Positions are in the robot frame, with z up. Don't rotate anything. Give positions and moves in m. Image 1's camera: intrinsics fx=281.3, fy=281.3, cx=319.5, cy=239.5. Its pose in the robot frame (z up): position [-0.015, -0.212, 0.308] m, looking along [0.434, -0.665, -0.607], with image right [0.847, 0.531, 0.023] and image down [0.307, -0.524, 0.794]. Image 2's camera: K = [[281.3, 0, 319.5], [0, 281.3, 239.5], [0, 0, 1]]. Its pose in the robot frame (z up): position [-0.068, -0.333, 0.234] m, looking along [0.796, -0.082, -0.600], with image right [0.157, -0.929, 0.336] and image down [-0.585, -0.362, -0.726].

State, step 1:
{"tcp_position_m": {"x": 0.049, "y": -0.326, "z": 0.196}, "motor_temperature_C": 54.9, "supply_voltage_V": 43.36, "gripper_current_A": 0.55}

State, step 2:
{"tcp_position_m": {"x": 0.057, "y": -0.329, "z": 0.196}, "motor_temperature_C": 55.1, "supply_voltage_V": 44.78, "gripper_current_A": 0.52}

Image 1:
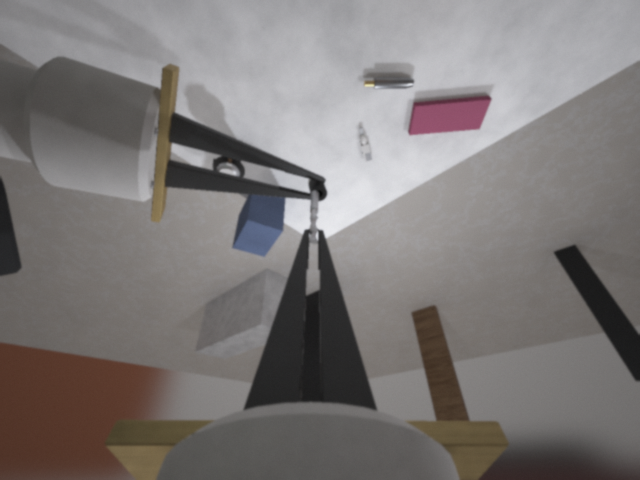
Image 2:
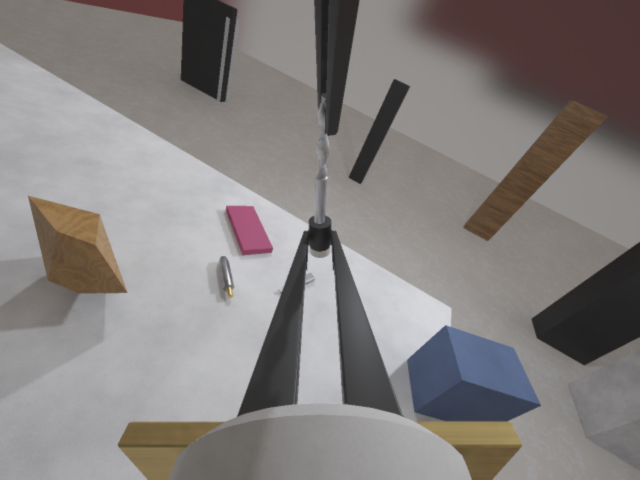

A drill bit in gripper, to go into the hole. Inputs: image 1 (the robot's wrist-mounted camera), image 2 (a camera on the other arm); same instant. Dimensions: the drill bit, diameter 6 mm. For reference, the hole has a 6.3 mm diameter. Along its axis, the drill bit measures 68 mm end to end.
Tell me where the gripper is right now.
{"x": 0.057, "y": -0.329, "z": 0.196}
